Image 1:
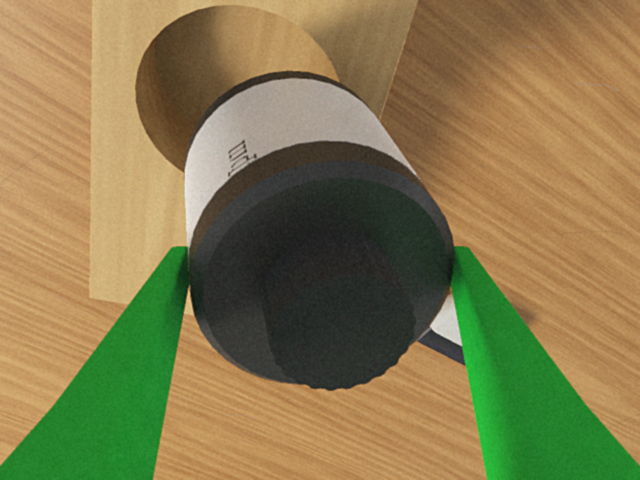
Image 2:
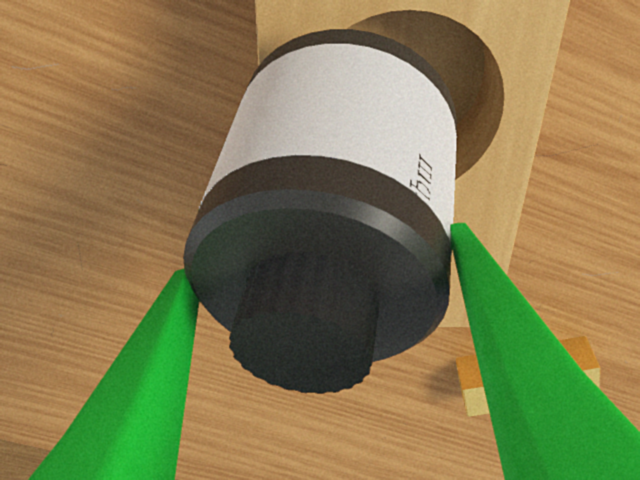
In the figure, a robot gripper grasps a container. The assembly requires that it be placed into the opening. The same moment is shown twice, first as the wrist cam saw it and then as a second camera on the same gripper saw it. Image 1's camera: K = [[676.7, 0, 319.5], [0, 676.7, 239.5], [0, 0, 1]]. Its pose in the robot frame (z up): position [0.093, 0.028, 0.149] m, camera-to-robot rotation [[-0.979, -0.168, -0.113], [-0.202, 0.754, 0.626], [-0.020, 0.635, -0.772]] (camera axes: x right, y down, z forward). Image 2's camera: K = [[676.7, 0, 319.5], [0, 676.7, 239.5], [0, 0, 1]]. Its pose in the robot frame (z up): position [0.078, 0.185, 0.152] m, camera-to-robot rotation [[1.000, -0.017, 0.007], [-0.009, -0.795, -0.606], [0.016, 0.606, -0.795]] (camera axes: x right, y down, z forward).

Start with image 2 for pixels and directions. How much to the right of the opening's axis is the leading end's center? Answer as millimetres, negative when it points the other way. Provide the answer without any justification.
-11.9
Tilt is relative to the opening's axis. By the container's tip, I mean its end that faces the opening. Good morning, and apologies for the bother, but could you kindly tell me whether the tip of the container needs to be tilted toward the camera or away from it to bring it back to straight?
Away
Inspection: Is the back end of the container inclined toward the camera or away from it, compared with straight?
The back end is inclined 8.0° away from the camera.
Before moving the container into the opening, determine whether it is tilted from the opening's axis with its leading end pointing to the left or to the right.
right
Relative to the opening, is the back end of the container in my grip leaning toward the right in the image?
No
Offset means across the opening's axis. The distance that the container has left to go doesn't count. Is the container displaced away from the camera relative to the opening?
No
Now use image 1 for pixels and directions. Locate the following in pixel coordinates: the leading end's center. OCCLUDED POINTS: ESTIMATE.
x=286, y=166
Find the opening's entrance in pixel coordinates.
x=239, y=107
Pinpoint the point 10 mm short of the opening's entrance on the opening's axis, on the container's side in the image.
x=234, y=128
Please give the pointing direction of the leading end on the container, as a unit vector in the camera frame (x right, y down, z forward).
[-0.19, -0.51, 0.84]
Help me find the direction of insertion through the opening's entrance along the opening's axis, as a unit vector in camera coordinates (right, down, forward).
[0.02, -0.64, 0.77]
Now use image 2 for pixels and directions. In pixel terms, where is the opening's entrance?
x=400, y=112
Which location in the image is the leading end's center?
x=349, y=119
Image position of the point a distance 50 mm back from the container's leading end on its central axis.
x=312, y=297
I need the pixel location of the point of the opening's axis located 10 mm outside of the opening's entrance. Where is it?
x=405, y=132
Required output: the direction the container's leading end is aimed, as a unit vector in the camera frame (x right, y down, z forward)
[0.16, -0.73, 0.67]
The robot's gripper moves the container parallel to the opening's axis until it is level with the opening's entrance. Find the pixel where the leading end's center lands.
x=346, y=93
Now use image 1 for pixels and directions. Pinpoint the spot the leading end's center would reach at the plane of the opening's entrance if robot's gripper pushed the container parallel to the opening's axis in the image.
x=289, y=136
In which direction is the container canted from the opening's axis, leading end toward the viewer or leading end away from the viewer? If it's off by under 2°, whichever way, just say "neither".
away
